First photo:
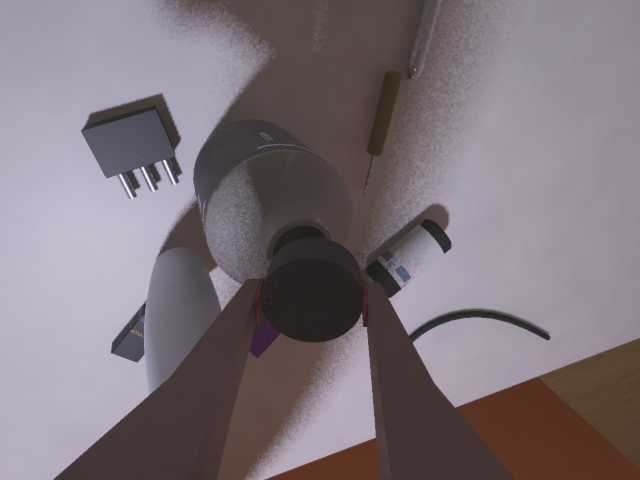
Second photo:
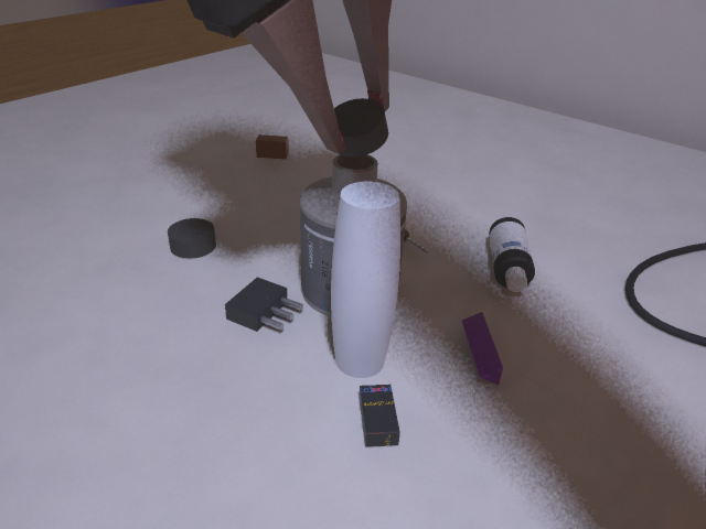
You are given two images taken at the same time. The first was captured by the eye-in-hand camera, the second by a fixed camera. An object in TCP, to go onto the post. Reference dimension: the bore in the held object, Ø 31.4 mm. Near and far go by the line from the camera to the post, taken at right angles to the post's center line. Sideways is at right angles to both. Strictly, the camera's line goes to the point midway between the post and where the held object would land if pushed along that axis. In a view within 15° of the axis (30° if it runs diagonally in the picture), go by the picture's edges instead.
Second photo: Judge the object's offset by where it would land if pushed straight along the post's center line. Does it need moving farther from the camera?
Yes.
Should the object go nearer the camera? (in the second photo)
No
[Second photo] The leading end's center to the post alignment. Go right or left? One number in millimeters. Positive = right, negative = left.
-2.3
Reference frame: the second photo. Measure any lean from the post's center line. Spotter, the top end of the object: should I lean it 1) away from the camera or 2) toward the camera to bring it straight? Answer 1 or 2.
1
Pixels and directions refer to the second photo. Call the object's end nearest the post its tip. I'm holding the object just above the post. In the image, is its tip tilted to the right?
Yes
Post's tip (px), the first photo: [301, 251]
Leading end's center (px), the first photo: [314, 278]
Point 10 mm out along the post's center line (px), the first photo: [308, 263]
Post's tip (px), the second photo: [355, 161]
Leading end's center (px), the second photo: [360, 137]
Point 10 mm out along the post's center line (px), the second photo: [355, 146]
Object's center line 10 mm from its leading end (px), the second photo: [356, 124]
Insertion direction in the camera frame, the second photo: [-0.04, 0.82, 0.57]
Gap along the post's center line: 17.2 mm
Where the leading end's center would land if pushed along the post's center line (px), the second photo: [358, 162]
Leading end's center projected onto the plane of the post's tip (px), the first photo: [301, 258]
